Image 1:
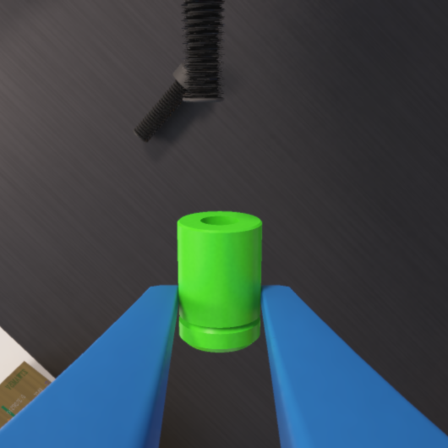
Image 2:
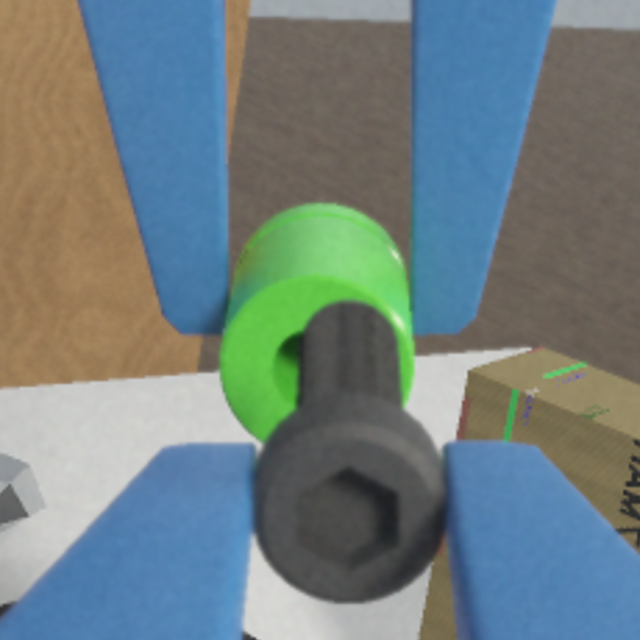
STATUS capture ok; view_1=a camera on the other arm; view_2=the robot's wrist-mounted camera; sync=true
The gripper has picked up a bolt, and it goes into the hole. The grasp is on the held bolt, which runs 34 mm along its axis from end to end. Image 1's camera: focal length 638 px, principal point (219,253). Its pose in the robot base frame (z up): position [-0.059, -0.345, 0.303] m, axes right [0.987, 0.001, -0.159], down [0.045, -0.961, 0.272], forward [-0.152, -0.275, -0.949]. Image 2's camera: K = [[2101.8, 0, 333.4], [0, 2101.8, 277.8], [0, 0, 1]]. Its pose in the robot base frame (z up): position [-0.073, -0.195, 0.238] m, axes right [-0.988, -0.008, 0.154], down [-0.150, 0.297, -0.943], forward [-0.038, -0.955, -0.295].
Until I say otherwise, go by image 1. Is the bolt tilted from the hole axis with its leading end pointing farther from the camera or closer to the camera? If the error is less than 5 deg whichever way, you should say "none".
none

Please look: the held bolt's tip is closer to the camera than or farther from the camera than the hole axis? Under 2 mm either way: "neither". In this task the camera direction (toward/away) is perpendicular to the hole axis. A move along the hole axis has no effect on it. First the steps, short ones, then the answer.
Image 1: leading end at (203,101), hole at (219,220)
Image 2: leading end at (348,345), hole at (316,369)
Let g be the gap along the axis, d the offset away from image 1's camera, and s the offset to the right in image 1
s ≈ -3.1 mm
In image 1 it looks 21.9 mm out along the axis: 0.97 g + 0.23 d = 21.9
In image 2 it looks -2.0 mm out along the axis: 0.33 g + 0.94 d + 0.06 s = -2.0
Solving: g = 25.1 mm, d = -10.8 mm
=> Closer

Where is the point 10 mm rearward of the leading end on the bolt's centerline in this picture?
(203,43)

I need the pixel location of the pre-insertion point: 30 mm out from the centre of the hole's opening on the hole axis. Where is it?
(219,72)

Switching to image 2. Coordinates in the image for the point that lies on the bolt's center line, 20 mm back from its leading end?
(349,437)

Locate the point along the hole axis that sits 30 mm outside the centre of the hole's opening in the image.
(311,497)

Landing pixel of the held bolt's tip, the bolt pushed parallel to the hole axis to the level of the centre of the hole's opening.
(348,255)

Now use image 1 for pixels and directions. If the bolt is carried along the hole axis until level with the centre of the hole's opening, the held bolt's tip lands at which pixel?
(204,233)
